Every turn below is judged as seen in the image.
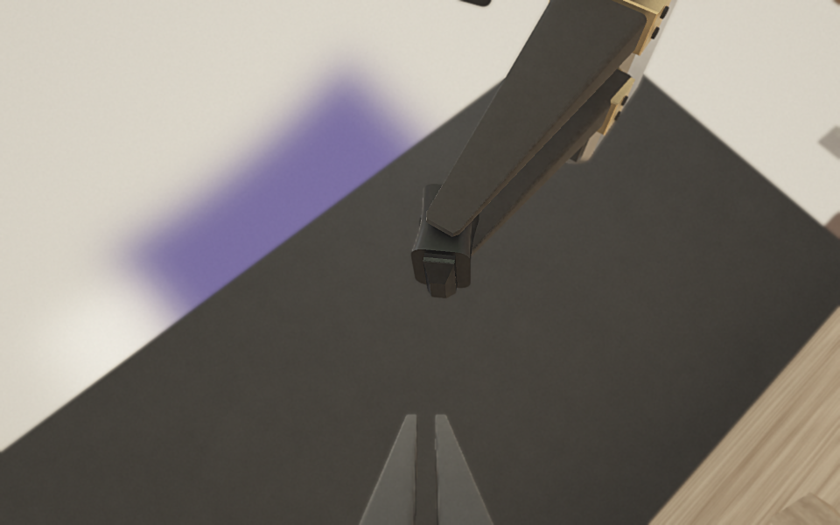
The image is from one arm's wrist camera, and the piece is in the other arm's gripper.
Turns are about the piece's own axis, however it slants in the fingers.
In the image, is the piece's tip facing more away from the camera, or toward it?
Toward
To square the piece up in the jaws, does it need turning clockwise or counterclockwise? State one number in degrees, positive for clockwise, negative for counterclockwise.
7.0
